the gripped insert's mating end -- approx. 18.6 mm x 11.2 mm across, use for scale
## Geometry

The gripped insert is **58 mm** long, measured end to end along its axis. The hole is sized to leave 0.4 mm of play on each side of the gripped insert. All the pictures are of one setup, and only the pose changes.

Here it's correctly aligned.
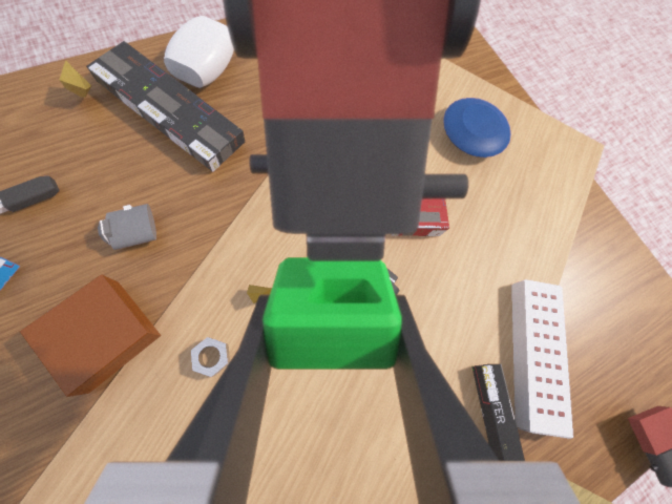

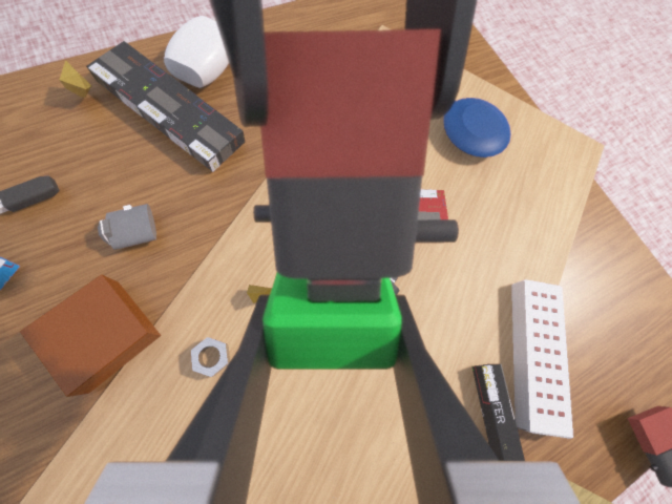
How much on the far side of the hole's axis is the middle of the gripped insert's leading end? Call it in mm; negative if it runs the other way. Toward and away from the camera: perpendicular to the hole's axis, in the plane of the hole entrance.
0.0
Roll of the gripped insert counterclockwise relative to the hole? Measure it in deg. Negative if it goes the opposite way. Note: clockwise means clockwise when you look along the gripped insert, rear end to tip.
0
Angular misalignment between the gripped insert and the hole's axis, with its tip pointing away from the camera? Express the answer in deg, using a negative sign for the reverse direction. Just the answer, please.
0
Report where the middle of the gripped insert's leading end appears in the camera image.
(343, 289)
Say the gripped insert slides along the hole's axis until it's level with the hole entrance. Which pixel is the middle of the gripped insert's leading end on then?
(343, 290)
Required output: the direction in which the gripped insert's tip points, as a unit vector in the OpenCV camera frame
[0.01, 0.89, 0.45]

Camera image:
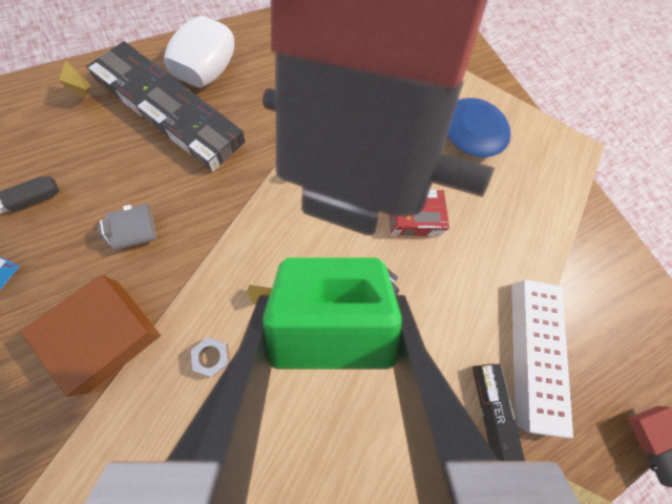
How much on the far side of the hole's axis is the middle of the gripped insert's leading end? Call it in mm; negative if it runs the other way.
-0.2
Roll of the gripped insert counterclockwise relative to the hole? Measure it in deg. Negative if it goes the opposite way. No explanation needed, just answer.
-25
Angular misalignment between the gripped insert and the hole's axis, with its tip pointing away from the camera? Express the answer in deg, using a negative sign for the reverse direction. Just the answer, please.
11
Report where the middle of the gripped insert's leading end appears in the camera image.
(344, 214)
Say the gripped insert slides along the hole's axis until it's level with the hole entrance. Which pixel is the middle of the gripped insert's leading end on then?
(342, 290)
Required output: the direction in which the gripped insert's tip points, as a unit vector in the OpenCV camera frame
[-0.10, 0.78, 0.61]
